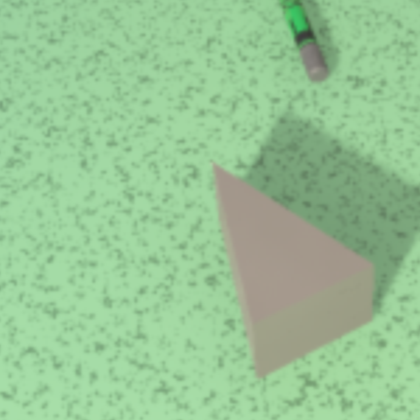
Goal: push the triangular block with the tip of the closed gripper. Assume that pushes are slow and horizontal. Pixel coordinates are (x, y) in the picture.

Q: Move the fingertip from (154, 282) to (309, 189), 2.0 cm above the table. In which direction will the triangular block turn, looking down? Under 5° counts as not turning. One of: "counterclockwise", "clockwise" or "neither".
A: clockwise
